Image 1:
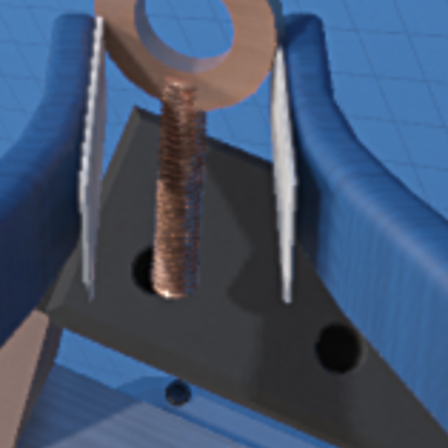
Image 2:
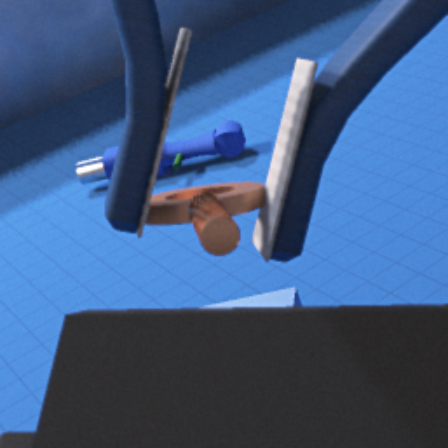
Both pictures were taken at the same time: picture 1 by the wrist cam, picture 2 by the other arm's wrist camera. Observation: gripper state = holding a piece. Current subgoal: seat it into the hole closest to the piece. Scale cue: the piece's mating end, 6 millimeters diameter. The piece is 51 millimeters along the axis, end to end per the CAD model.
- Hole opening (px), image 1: (157, 270)
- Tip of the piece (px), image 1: (175, 283)
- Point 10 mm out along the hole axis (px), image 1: (158, 262)
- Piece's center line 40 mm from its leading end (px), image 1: (188, 14)
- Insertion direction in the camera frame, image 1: [-0.03, 0.36, 0.93]
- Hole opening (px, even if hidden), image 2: (184, 347)
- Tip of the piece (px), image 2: (220, 236)
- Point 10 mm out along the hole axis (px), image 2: (193, 284)
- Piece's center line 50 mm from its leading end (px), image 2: (198, 196)
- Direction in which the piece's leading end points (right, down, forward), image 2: [0.26, 0.06, -0.96]
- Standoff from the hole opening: 16 mm
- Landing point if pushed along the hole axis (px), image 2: (206, 337)
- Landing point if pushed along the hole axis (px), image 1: (172, 295)
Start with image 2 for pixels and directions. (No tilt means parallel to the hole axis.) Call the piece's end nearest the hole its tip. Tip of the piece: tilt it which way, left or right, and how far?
5° to the left
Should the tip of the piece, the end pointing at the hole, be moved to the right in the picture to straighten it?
No
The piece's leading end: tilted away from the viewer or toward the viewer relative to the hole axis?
Toward
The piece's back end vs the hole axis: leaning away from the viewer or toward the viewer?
Away
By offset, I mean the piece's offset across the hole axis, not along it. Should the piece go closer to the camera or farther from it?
Farther
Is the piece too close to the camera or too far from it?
Too close
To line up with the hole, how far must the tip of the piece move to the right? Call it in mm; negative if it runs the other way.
-3
